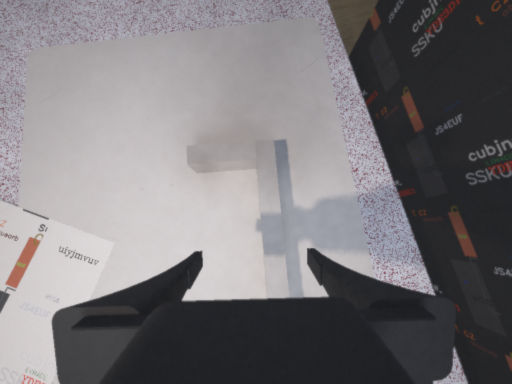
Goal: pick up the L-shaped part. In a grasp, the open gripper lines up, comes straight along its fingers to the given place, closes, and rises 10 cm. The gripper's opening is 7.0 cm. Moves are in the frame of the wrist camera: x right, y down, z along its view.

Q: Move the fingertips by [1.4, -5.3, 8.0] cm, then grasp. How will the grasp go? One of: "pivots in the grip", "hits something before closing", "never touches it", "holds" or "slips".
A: holds

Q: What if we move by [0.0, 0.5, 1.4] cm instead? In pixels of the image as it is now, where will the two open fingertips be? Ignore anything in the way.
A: [207, 259] and [302, 257]

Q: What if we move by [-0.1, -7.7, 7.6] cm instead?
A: [220, 160] and [288, 158]

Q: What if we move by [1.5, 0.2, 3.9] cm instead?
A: [231, 246] and [313, 243]

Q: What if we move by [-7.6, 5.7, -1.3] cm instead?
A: [74, 358] and [188, 354]
